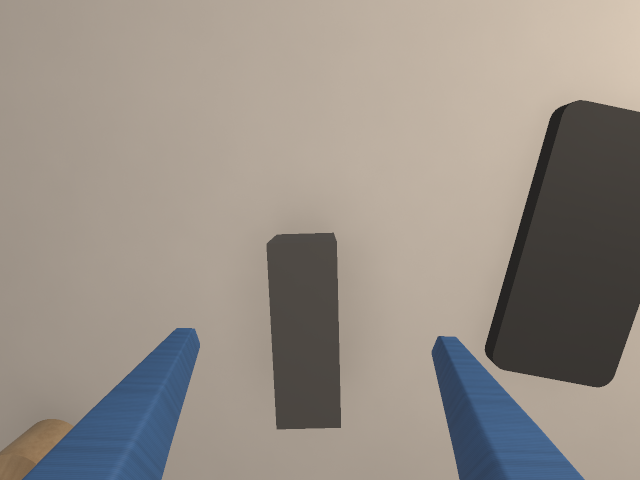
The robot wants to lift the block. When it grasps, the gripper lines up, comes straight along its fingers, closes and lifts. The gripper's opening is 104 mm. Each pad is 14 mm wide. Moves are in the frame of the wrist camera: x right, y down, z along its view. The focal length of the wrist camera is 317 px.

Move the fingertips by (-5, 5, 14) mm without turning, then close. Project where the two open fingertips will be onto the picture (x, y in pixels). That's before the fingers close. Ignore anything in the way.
(199, 338) and (414, 344)

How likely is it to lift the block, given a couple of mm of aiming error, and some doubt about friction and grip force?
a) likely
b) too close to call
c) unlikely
b

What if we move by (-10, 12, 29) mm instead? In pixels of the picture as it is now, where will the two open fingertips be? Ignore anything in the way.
(200, 342) and (396, 349)

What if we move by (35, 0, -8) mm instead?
(275, 341) and (525, 349)
